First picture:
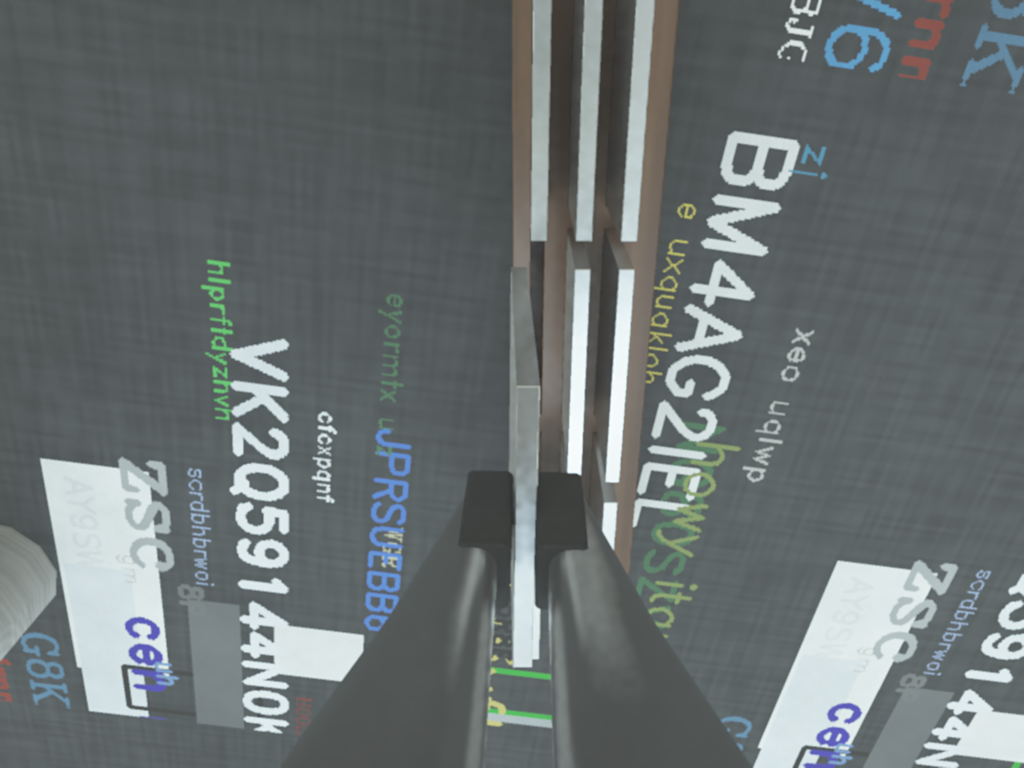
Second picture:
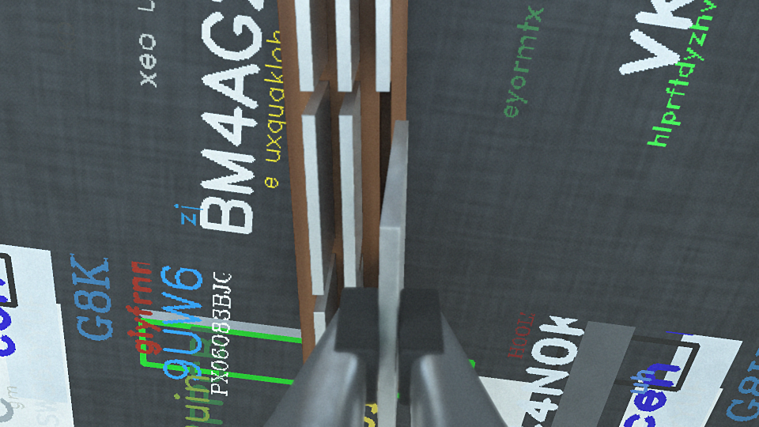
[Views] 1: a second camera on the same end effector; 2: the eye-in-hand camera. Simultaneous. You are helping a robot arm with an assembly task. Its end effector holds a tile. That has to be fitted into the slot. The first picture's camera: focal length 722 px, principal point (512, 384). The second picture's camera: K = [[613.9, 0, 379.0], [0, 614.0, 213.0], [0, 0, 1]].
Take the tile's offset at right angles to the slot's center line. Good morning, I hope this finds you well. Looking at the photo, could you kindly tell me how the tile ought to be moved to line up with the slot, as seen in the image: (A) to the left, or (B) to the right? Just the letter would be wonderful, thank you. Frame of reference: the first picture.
B
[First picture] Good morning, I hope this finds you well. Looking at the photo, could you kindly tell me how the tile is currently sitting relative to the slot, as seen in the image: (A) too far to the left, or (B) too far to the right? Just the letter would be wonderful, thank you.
A
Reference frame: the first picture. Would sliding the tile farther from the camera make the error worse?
No
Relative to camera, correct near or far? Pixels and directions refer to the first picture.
Far
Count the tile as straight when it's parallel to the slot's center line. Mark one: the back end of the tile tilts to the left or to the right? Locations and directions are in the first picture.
right
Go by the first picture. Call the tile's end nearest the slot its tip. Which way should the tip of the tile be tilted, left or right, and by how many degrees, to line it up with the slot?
Right, 2 degrees
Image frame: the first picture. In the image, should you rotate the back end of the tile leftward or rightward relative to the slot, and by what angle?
Leftward, 2°
